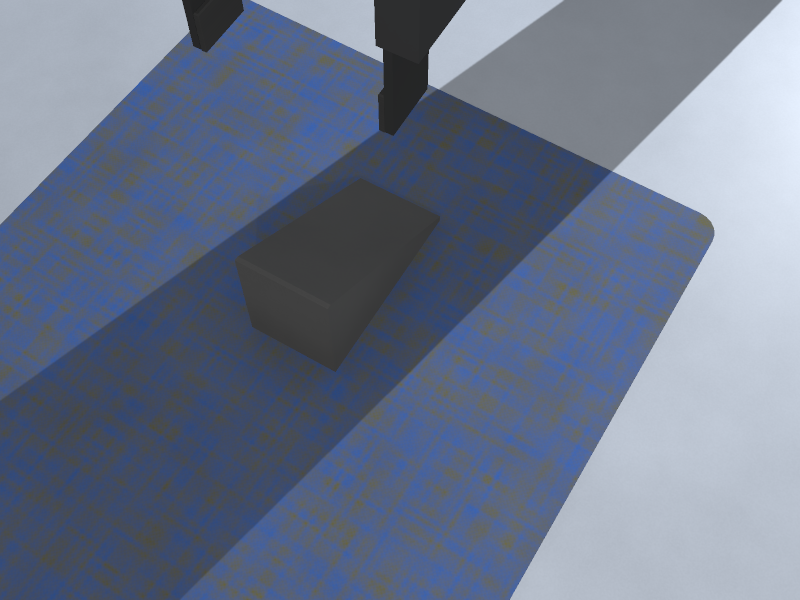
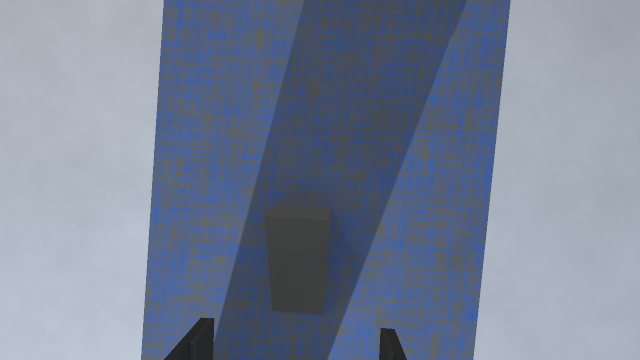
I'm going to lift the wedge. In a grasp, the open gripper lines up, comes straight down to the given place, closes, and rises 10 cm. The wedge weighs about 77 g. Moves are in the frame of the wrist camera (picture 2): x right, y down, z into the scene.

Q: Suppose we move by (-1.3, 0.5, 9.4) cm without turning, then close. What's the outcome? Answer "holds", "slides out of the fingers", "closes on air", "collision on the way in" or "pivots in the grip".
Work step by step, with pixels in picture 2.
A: Open fingertips: (243, 278) and (333, 282)
Their height above the table: 2.1 cm
Way in: clear.
The fingers overlap it by 0.6 cm from their tips.
Width at the pads: 3.9 cm
Once gripped, the pads press on it about 5° from head-on.
Weight: about 77 g
Center of mass: (299, 248), 1.6 cm horizontally from the middle of where it's gripped
The pads can hold that.
Answer: holds

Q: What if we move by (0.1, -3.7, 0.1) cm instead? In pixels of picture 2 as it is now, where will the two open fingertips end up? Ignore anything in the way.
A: (218, 247) and (381, 255)

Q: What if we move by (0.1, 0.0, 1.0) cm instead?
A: (224, 331) and (375, 340)
